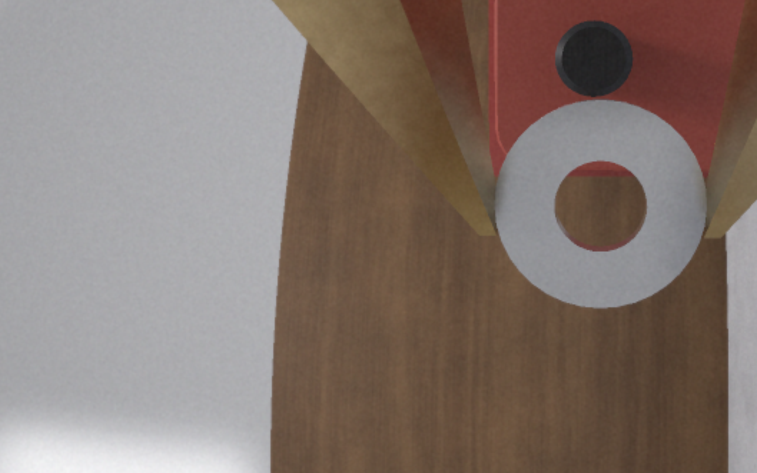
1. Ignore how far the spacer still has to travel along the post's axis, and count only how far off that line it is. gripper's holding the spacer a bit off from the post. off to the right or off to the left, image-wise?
to the right
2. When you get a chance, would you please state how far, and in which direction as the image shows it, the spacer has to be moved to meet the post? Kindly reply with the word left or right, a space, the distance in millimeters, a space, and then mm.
left 1 mm
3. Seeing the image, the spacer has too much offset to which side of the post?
The right
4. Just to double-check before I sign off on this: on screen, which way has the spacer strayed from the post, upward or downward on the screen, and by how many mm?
Downward, 26 mm
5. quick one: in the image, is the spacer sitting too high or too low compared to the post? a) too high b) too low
b
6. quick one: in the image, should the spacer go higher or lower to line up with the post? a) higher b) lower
a
